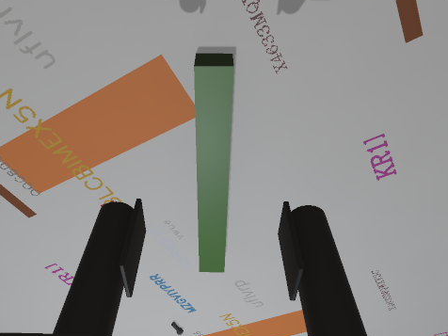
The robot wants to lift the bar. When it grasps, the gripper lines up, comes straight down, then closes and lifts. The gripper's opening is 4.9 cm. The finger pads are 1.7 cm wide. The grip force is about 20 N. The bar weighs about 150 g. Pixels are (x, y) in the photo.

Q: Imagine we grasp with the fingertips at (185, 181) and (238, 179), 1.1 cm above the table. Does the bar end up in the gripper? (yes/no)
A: yes
